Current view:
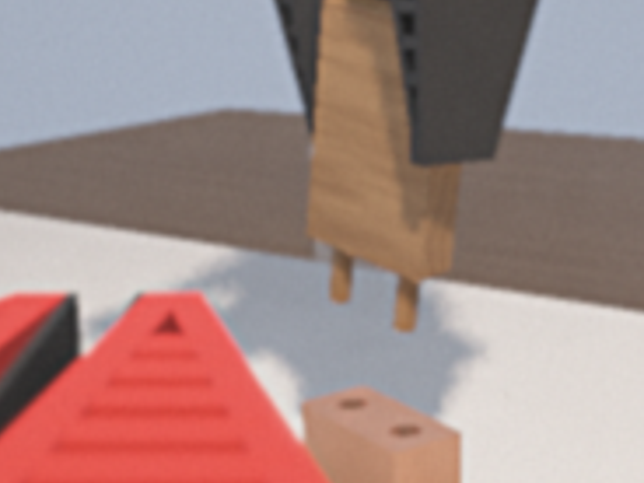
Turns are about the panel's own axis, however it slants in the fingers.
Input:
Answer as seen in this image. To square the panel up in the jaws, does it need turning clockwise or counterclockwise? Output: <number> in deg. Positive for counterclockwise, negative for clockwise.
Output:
-18
